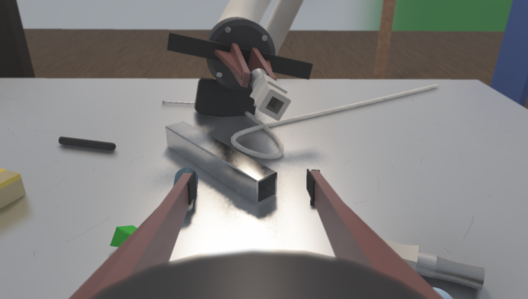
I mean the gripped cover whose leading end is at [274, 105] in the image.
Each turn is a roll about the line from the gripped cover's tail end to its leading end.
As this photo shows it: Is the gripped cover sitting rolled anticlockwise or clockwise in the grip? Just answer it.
clockwise
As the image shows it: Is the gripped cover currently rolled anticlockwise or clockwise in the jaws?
clockwise
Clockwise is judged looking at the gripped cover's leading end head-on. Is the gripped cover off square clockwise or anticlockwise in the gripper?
clockwise
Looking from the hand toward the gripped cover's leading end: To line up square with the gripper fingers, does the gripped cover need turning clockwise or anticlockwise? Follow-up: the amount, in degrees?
clockwise, 18°
